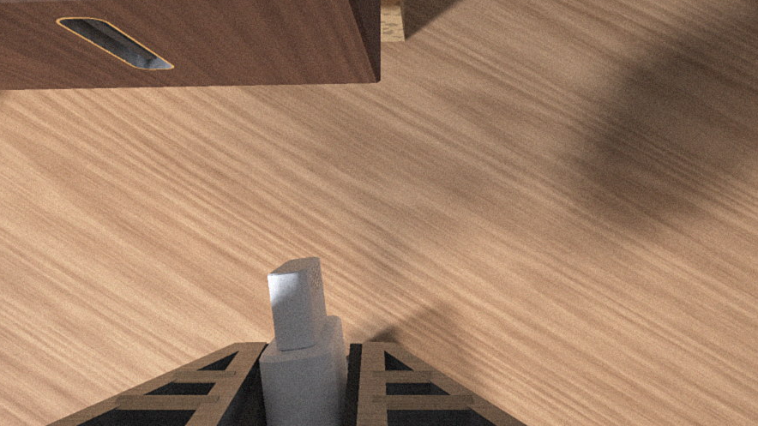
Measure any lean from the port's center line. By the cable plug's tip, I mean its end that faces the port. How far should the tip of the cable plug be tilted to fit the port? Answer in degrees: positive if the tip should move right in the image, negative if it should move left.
+8°
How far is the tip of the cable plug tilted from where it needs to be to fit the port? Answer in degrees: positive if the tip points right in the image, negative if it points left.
-8°
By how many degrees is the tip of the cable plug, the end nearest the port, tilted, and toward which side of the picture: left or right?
8° to the left
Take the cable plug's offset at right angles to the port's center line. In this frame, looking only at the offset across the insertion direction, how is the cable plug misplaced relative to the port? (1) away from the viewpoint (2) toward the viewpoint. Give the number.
1
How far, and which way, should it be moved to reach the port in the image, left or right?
24 mm left
